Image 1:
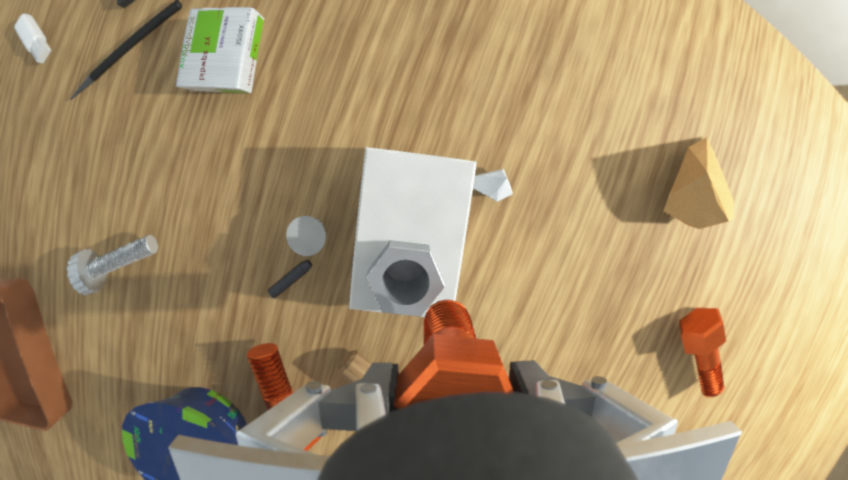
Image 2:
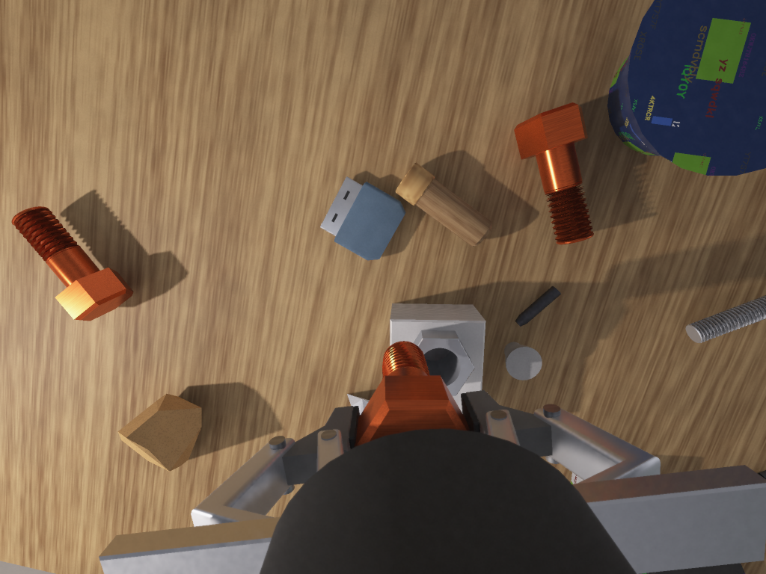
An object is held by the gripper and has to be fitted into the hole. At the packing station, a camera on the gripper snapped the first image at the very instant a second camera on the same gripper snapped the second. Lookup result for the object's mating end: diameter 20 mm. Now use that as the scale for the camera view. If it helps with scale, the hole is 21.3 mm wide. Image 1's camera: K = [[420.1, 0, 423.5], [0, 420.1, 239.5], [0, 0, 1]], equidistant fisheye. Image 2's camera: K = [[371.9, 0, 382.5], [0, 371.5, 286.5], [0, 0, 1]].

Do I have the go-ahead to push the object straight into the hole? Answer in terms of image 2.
No. Swing the object's back end 3° left, pivoting on its tip. Shift the object 16.9 mm right and 12.3 mm away from the camera. Then guide it straight in.
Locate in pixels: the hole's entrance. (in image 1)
(405, 282)
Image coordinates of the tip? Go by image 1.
(447, 320)
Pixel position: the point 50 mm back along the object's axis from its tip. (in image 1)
(455, 380)
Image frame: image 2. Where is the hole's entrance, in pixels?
(439, 367)
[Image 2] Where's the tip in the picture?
(403, 360)
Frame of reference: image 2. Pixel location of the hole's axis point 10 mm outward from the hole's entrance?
(441, 376)
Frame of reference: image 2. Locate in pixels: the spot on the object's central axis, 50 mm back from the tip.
(411, 417)
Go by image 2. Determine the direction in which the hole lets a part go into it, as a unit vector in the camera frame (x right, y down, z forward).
[0.05, -0.19, 0.98]
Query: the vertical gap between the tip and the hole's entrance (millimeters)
15.3 mm
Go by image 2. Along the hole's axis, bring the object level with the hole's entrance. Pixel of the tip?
(403, 348)
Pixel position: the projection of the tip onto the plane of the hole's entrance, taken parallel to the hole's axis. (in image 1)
(443, 307)
